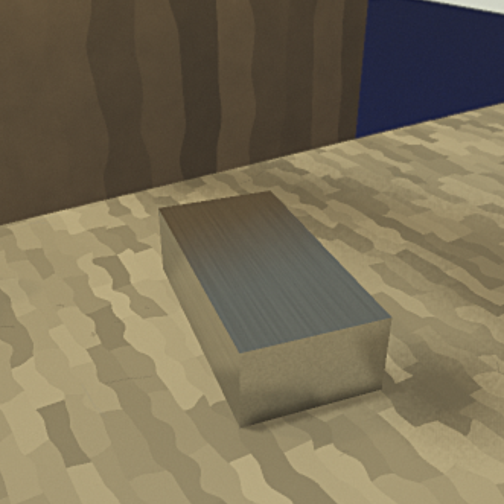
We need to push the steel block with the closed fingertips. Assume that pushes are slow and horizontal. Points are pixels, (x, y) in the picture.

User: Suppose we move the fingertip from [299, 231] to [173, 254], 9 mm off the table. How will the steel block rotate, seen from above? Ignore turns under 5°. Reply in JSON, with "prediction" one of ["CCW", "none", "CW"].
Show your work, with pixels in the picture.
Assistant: In the picture, it goes mostly left.
The center of mass is at [257, 288]. Projected to the push's height, it's at [257, 305].
The push's line passes above the center of mass.
Pushing left, above the center of mass, turns it counterclockwise.
Answer: {"prediction": "CCW"}
